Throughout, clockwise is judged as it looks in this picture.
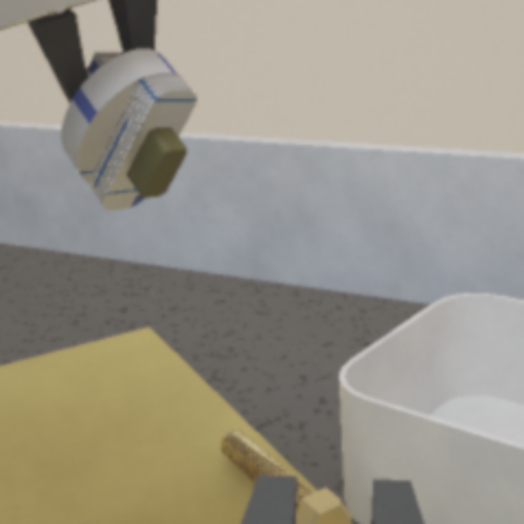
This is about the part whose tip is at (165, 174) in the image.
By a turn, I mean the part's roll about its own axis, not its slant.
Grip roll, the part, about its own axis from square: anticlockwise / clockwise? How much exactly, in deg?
26° clockwise
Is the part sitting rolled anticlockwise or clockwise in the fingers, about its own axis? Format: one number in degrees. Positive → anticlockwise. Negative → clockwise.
-26
